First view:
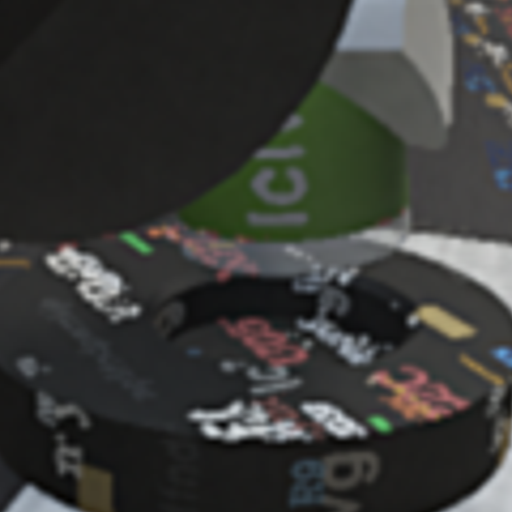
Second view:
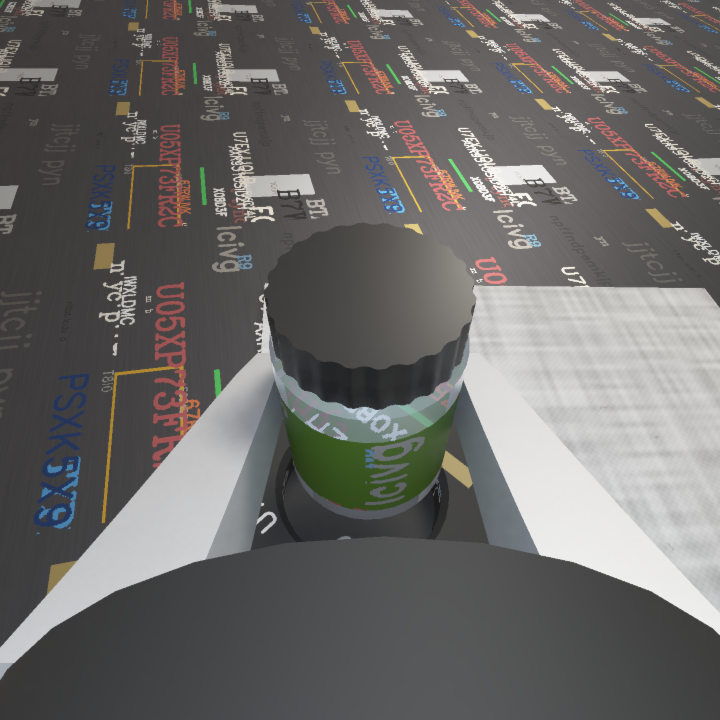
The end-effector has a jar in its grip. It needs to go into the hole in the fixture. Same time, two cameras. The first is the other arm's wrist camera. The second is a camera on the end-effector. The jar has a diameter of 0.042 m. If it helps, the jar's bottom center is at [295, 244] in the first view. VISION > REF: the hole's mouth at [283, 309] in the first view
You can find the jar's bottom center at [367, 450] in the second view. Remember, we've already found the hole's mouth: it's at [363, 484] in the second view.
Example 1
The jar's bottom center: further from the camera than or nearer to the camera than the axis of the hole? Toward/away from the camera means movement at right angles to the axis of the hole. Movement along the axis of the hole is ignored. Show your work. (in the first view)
The first view: bottom at [295, 244], hole at [283, 309]
The second view: bottom at [367, 450], hole at [363, 484]
Let g be the gap along the axis, d the offset away from the first view's camera, and s the offset to the right in the first view
s ≈ 1.6 mm
In the first view it looks 12.1 mm out along the axis: 0.93 g + 0.37 d = 12.1
In the second view it looks 9.4 mm out along the axis: 0.47 g + 0.79 d + 0.4 s = 9.4
Solving: g = 11.3 mm, d = 4.4 mm
Answer: further

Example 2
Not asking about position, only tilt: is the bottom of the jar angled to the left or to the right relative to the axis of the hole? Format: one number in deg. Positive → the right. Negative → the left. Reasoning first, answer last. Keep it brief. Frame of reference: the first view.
Bottom at [295, 244]
20 mm back along its center line: [288, 138]
If it were straight, that would be at [299, 138]
The difference has a component of 10.9 px to the left
At about 5.65 px/mm, that's 10.9 / 5.65 = 1.9 mm
Its rear end leans asin(1.9 / 20) = 5° that way, so its bottom points to the right
Answer: 5

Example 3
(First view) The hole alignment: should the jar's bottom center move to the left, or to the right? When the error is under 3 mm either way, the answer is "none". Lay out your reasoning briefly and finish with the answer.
Bottom at [295, 244], hole at [283, 309]
Gap along the axis ≈ 11.2 mm
Pushed straight in, it lands at [292, 301]
Its miss has a component of 8.7 px to the right
Scale that way ≈ 5.42 px/mm
Offset = 8.7 / 5.42 = 1.6 mm
Answer: none
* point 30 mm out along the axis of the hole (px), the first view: [289, 151]
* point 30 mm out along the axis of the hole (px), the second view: [374, 427]
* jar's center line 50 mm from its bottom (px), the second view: [369, 331]
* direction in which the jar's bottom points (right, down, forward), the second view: [0.00, 0.63, 0.77]
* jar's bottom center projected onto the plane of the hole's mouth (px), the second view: [363, 469]

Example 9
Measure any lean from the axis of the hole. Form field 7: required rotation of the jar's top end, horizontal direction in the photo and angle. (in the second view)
Right, 5°

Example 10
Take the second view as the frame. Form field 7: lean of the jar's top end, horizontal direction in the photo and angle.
Left, 5°
